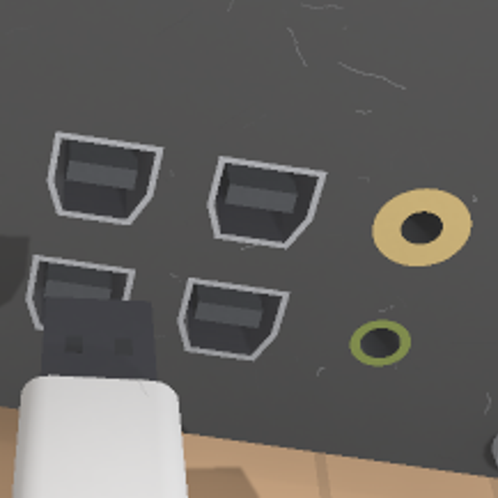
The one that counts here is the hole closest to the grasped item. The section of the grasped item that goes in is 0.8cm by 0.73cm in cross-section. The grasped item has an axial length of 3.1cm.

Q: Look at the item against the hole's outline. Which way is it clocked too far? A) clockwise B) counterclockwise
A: B

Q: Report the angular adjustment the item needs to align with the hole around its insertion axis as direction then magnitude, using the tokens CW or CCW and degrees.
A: CW 7

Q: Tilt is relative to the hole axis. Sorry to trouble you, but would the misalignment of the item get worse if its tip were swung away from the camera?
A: Yes
